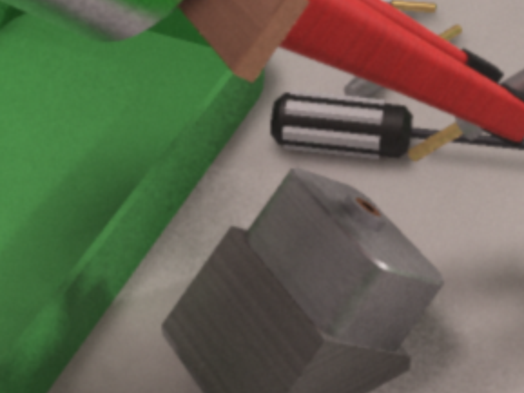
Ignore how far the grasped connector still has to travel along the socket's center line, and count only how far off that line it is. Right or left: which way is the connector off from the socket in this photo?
It's off to the right.
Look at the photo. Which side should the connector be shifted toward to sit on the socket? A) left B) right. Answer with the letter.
A
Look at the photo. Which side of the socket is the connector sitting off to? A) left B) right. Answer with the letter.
B
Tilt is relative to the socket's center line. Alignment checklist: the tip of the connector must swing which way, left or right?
right
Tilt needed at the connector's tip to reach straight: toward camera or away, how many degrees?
Toward, 11°
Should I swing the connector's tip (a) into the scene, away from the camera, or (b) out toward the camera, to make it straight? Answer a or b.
b
